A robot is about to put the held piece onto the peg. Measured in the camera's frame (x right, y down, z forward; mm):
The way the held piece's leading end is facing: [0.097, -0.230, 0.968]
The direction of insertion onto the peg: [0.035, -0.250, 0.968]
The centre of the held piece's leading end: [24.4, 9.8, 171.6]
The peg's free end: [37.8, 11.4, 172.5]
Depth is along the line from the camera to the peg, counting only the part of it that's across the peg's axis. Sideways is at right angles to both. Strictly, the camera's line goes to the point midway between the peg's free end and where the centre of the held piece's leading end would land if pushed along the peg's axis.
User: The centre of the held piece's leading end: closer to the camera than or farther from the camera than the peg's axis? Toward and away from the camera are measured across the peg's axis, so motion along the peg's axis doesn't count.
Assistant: Closer
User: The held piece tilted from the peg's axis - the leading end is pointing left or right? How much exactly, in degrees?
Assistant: Right, 3°
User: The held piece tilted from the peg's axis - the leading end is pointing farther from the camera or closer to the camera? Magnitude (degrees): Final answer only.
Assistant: Farther, 3°
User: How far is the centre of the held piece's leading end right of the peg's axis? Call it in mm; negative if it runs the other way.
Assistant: -11.4
